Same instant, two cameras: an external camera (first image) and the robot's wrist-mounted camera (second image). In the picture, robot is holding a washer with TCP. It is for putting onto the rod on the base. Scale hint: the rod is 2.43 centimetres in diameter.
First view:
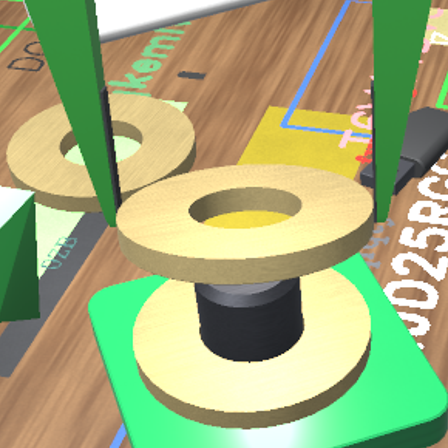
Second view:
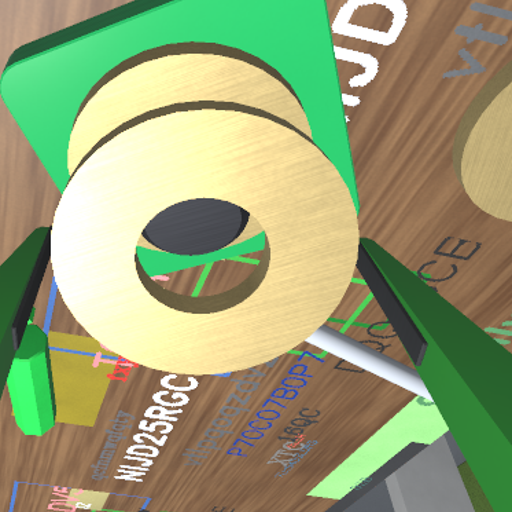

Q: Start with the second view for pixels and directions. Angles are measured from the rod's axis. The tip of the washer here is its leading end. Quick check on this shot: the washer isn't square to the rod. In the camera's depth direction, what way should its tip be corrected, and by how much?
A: Toward the camera, 14.7°

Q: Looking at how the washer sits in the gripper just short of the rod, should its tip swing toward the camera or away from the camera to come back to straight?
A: Its tip should swing 14.7° toward the camera.

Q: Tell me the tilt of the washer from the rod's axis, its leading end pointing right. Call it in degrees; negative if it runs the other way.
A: -1.2

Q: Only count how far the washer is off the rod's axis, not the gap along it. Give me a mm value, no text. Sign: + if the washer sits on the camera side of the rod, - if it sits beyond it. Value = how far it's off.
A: 2

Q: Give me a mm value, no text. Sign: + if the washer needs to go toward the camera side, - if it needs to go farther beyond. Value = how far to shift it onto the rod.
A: -2
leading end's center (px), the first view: [247, 231]
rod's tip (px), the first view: [245, 265]
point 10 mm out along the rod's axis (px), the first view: [241, 230]
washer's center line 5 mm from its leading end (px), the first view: [245, 210]
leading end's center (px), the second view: [199, 243]
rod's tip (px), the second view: [192, 221]
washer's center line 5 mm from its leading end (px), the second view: [201, 256]
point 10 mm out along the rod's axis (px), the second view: [194, 256]
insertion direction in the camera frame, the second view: [0.03, -0.67, 0.74]
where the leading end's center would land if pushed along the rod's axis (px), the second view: [197, 215]
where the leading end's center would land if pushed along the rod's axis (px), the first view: [250, 260]

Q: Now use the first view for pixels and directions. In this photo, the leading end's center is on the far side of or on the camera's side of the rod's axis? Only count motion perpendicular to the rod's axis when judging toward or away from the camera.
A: far side
